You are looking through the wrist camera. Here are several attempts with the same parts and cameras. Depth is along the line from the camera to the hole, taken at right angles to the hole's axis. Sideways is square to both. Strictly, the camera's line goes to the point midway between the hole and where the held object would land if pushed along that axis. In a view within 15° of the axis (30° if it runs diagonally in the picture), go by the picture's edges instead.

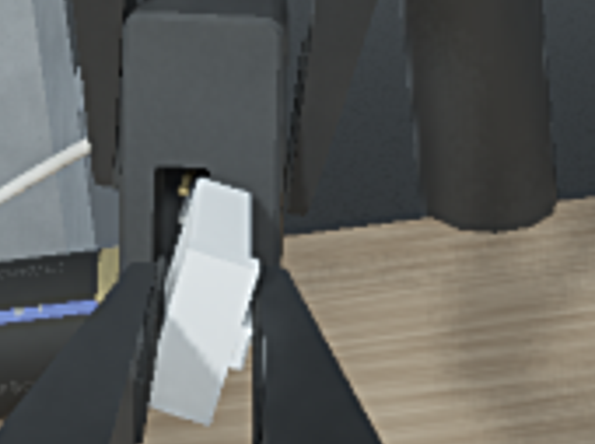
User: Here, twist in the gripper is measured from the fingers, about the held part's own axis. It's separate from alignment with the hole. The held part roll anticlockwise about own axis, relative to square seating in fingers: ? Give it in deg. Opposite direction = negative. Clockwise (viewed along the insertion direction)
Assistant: -16
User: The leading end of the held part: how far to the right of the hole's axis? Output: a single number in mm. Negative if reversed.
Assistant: 3.0
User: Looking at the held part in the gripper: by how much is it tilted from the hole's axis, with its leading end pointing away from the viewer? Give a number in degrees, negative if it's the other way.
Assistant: 2
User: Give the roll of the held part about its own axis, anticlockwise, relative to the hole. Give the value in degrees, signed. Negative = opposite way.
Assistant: -16
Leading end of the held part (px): (207, 241)

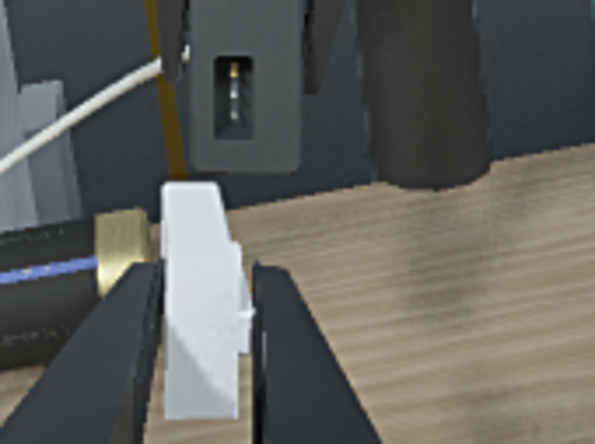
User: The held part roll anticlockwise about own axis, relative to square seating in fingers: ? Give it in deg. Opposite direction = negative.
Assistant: 0
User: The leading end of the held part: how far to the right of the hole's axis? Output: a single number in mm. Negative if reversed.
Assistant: -3.8
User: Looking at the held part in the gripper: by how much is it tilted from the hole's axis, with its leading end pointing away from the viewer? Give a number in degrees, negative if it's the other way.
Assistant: 1
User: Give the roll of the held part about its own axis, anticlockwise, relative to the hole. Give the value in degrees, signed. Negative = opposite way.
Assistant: -2
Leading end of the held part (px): (188, 242)

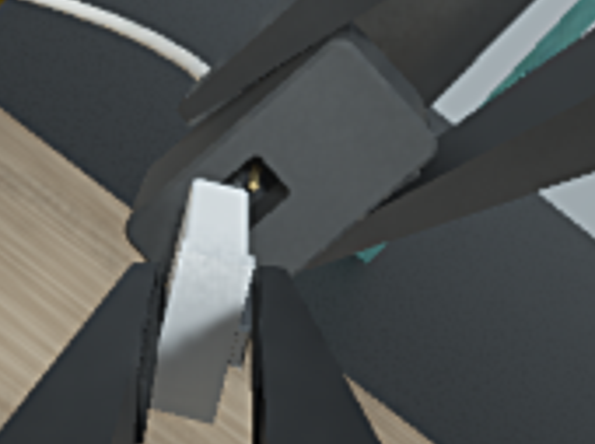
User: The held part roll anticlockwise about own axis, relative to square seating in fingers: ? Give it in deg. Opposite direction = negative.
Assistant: -12
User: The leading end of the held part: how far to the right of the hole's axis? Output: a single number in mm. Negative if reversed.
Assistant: -2.0
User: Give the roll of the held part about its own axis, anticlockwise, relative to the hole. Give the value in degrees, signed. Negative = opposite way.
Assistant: 34
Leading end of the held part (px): (206, 241)

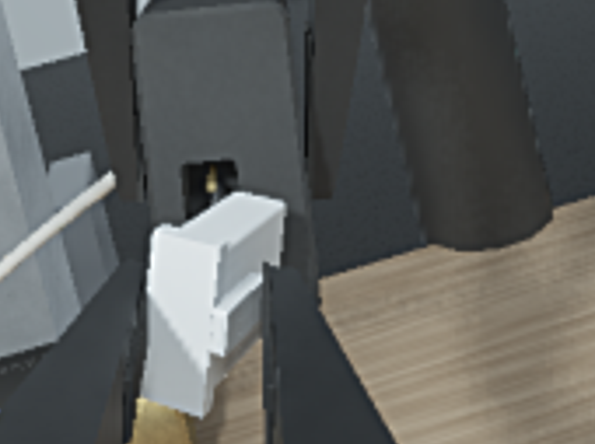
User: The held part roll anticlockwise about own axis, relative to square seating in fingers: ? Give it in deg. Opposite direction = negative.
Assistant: -5
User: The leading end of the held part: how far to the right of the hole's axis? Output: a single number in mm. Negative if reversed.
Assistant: 4.2
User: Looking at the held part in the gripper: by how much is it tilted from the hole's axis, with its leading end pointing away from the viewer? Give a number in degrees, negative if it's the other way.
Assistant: 4
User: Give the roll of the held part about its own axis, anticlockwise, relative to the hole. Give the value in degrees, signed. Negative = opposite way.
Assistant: -12
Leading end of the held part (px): (254, 257)

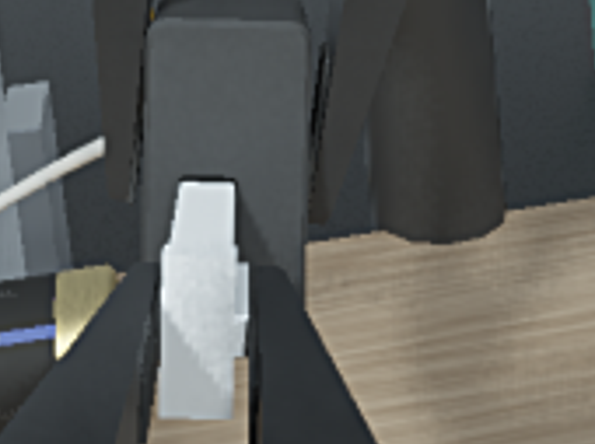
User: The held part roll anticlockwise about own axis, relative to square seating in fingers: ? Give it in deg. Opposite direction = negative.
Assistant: 0
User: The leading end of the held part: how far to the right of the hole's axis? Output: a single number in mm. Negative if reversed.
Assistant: 0.0
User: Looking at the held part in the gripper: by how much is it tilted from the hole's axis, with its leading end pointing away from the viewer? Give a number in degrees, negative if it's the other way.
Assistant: 0
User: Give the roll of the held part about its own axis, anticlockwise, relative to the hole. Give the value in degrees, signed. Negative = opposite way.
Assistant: 0
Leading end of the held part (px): (206, 241)

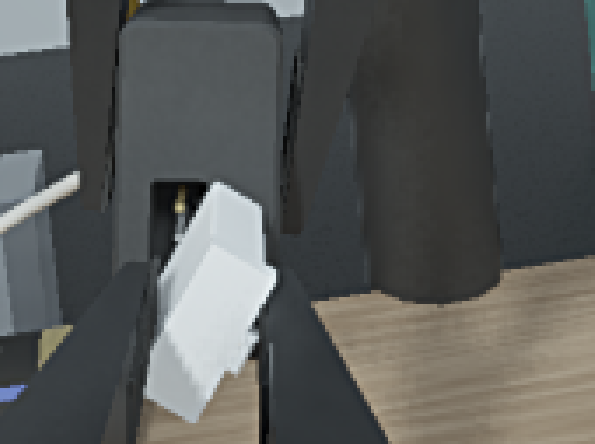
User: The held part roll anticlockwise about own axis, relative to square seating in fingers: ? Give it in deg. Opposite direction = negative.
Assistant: -28
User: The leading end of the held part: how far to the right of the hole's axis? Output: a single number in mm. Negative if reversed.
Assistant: 3.1
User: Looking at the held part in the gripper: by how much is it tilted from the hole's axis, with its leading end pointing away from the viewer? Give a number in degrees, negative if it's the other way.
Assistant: -1
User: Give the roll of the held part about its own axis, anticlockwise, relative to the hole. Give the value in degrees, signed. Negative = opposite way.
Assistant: -28
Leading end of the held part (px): (209, 246)

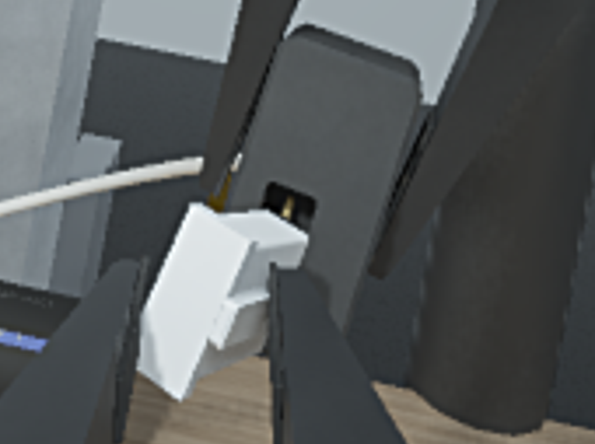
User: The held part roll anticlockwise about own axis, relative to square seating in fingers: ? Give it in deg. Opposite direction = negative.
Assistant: -25
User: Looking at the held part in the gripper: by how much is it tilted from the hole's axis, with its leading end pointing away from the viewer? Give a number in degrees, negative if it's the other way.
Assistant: 7
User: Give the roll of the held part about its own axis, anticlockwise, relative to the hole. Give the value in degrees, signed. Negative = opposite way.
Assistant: -5
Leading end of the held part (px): (261, 280)

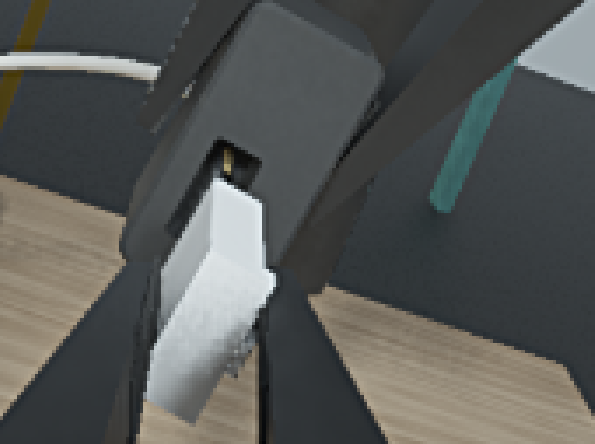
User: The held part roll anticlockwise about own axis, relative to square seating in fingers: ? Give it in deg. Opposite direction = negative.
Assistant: -28
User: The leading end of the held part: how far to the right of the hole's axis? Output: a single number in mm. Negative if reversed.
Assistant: 0.0
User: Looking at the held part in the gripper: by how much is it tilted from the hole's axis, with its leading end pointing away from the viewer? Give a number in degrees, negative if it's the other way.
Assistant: 0
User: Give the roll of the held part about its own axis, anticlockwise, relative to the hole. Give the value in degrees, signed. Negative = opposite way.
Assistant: 0
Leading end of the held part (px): (210, 241)
